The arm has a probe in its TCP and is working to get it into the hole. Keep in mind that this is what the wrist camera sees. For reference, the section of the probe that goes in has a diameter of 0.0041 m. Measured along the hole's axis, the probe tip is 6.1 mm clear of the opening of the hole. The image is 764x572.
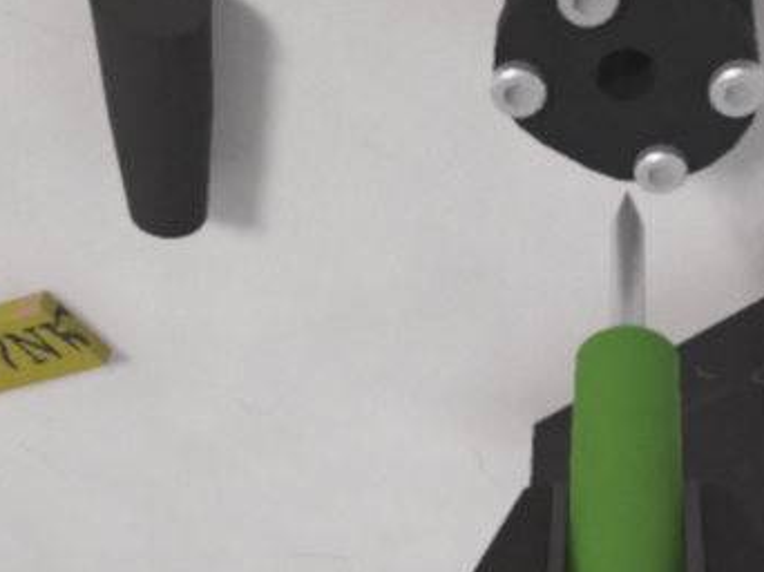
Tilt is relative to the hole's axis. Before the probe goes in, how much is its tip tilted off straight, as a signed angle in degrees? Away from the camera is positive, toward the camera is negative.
+2°
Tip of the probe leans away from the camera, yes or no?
Yes
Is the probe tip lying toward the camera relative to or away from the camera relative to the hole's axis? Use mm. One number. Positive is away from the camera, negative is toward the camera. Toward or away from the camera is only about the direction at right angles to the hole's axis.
11.6
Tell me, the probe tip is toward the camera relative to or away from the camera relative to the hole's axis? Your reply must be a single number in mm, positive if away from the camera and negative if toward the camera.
11.6
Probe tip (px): (627, 193)
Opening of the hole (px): (626, 75)
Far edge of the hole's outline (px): (626, 100)
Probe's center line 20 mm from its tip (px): (626, 318)
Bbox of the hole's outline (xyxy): [595, 48, 656, 100]
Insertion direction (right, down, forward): [0.05, -0.86, 0.51]
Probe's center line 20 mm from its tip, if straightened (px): (627, 323)
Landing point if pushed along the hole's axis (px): (627, 157)
